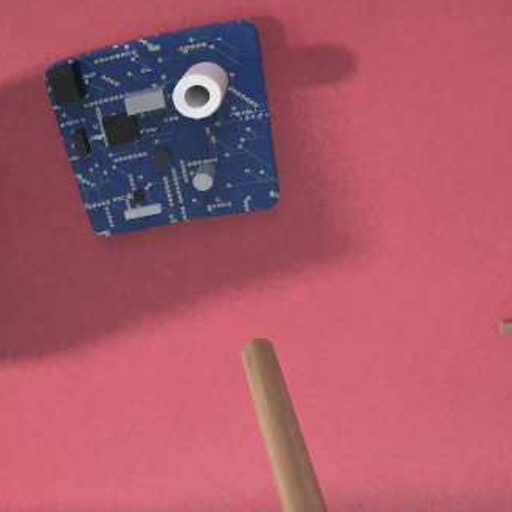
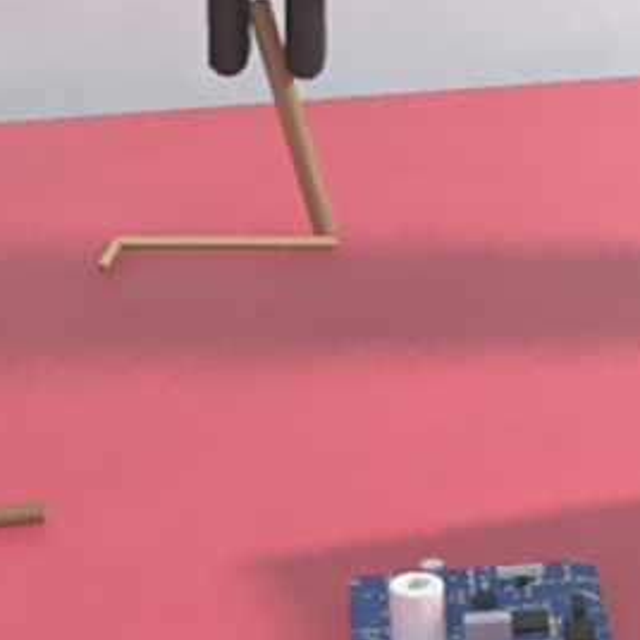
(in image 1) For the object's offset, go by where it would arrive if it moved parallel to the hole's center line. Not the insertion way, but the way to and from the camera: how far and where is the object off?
16.4 mm too far from the camera
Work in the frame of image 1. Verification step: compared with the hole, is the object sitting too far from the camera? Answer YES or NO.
YES
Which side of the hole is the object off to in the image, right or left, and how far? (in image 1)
Right, 21.0 mm
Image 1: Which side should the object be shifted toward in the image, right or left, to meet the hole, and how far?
Left, 21.0 mm
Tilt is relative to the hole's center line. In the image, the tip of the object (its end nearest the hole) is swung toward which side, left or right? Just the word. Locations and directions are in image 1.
left
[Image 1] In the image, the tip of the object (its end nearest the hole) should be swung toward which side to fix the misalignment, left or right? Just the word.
right
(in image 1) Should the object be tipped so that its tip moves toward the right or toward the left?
Its tip should move toward the right.
